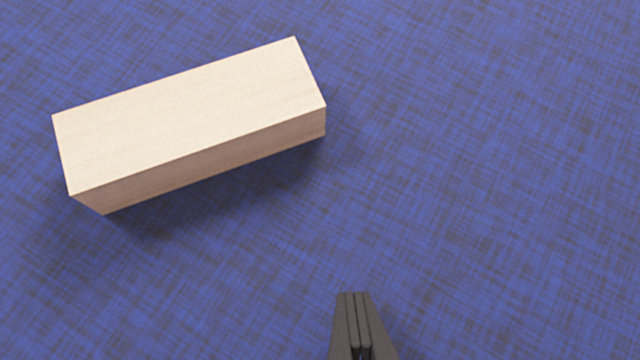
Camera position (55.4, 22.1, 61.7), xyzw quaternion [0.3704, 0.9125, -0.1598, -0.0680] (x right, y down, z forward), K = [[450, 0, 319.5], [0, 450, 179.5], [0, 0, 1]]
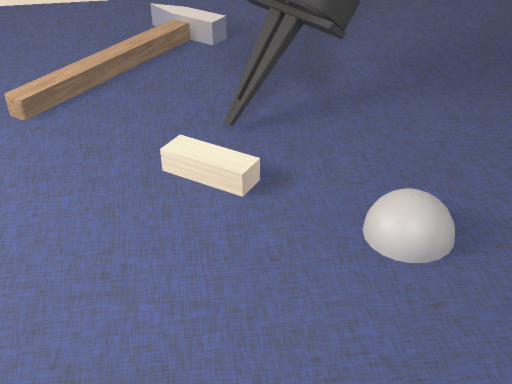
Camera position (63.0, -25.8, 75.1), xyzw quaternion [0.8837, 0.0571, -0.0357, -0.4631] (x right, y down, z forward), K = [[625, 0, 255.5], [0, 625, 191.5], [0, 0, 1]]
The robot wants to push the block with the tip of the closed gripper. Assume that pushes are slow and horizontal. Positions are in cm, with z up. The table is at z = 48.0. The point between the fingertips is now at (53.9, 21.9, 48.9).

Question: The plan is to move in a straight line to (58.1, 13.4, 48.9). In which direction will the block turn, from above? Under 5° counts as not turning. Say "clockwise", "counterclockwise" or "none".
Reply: clockwise

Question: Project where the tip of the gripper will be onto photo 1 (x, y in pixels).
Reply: (51, 188)

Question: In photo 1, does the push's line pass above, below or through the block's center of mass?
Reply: Below it
